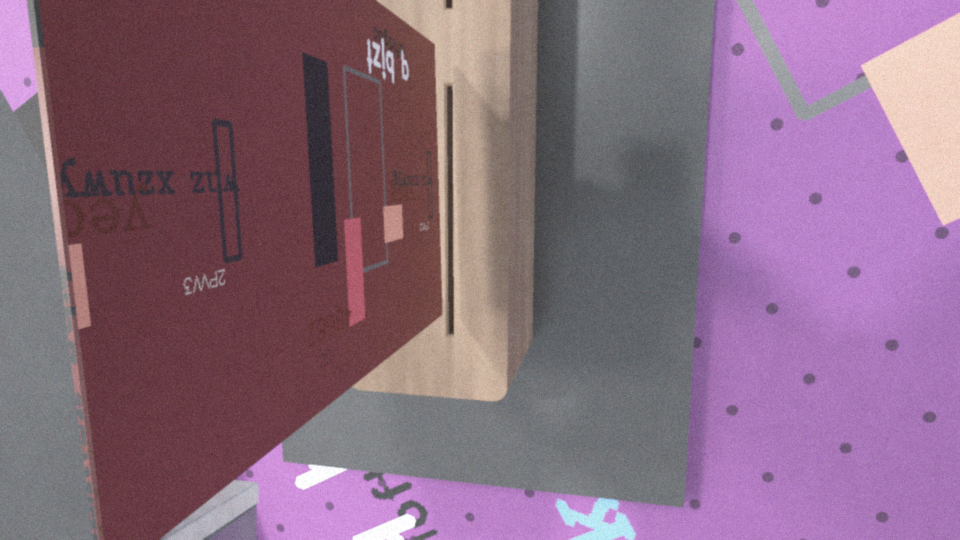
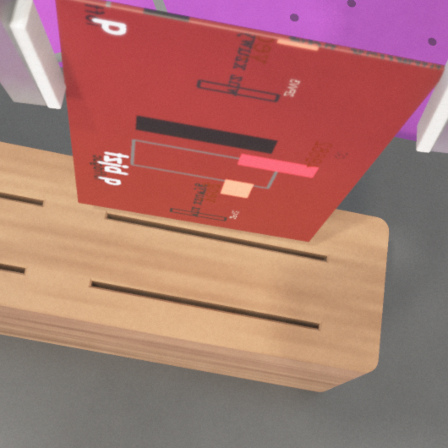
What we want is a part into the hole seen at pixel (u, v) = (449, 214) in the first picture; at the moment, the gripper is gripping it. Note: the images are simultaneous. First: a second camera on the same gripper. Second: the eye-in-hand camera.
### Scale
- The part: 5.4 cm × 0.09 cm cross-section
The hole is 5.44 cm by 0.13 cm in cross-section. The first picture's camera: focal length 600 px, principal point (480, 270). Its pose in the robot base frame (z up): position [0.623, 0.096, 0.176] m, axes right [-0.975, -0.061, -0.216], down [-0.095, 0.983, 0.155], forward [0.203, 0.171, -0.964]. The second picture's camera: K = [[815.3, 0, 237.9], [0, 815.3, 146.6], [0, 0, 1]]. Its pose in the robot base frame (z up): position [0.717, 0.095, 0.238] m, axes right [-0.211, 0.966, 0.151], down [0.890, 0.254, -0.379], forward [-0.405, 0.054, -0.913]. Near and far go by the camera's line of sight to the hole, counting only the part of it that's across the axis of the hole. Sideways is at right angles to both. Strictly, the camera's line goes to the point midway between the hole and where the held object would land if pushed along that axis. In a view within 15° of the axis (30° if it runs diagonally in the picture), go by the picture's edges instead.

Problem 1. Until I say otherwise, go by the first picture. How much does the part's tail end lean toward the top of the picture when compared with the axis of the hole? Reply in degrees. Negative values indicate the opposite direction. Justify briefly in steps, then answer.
Tip at (437, 183)
50 mm back along its center line: (320, 187)
If it were straight, that would be at (320, 190)
The difference has a component of 3.2 px toward the top of the picture
At about 8.32 px/mm, that's 3.2 / 8.32 = 0.4 mm
Its tail end leans asin(0.4 / 50) = 0° that way
So: 0
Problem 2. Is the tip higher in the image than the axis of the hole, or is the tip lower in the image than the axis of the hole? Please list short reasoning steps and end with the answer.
Tip at (437, 183), hole at (449, 214)
Gap along the axis ≈ 9.0 mm
Pushed straight in, it lands at (448, 183)
Its miss has a component of 30.8 px toward the top of the picture
Scale that way ≈ 4.63 px/mm
Offset = 30.8 / 4.63 = 6.7 mm
So: Higher
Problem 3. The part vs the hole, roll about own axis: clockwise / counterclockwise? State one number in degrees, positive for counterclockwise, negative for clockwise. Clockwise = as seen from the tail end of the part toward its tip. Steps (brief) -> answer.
Across its tip, its midline runs from (433, 51) to (440, 307)
Matched to the hole, that would run from (436, 51) to (437, 307)
So it's rolled about 1° counterclockwise
So: +1
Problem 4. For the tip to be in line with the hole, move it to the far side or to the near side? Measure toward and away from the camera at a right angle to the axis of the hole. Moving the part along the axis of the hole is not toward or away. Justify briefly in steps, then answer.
The first picture: tip at (437, 183), hole at (449, 214)
The second picture: tip at (195, 221), hole at (218, 236)
Let g be the gap along the axis, d the offset away from the first picture's camera, and s the offset downward in the first picture
s ≈ -6.6 mm
In the first picture it looks 1.1 mm out along the axis: 0.27 g + 0.96 d + 0.09 s = 1.1
In the second picture it looks 1.0 mm out along the axis: 0.31 g - 0.87 d + 0.38 s = 1.0
Solving: g = 9.1 mm, d = -0.8 mm
So: Far side
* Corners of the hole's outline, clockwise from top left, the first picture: (446, 90), (452, 89), (453, 330), (447, 330)
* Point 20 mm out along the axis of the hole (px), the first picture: (421, 221)
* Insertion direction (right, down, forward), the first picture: [0.22, -0.15, 0.96]
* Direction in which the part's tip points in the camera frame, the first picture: [0.22, -0.15, 0.97]
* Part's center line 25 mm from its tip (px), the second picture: (206, 184)
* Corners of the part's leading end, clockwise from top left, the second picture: (84, 200), (303, 237), (302, 241), (84, 204)
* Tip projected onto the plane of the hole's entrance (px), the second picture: (191, 232)
